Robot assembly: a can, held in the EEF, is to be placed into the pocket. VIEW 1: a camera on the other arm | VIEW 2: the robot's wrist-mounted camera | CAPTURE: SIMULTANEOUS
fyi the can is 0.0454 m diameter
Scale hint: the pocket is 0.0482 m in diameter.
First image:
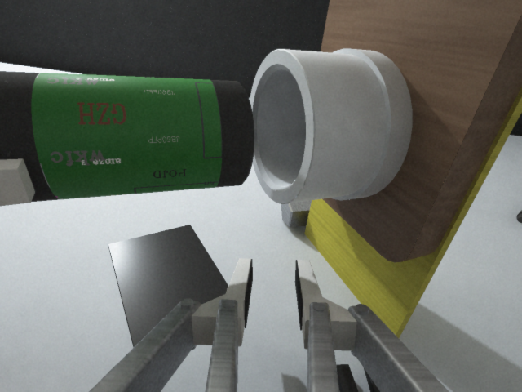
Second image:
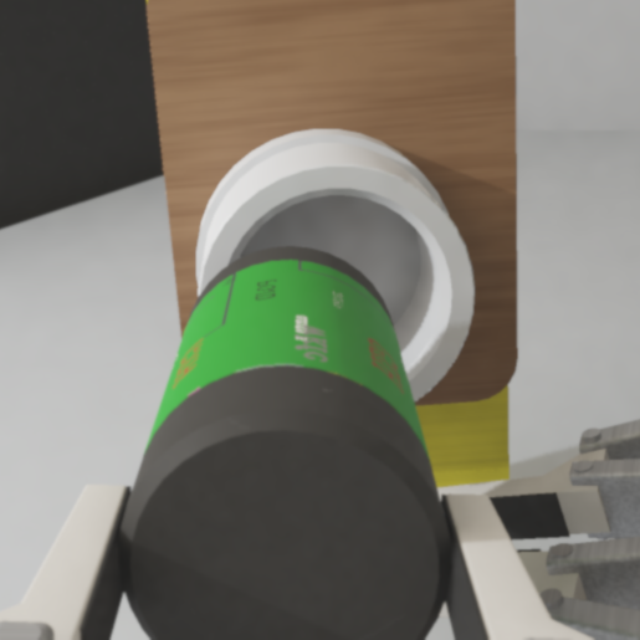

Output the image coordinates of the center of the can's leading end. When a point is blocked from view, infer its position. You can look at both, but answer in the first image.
(239, 135)
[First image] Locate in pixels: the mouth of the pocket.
(273, 130)
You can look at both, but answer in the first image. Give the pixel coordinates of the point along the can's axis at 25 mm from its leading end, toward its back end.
(182, 136)
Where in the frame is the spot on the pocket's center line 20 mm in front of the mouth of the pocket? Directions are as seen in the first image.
(228, 132)
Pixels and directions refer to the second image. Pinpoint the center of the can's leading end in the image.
(289, 344)
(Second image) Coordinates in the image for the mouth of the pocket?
(336, 301)
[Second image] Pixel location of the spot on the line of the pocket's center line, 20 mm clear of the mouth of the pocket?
(344, 330)
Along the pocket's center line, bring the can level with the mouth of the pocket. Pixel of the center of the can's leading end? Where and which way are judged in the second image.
(287, 327)
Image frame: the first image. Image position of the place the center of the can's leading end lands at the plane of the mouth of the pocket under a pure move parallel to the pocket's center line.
(262, 134)
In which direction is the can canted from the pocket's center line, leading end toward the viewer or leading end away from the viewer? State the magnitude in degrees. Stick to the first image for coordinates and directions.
3° toward
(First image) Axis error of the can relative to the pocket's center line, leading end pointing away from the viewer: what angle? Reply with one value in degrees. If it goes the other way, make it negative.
-3
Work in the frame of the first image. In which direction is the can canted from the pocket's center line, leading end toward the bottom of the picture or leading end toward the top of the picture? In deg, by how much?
1° down
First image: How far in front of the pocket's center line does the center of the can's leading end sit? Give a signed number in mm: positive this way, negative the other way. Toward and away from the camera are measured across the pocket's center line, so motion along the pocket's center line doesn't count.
-13
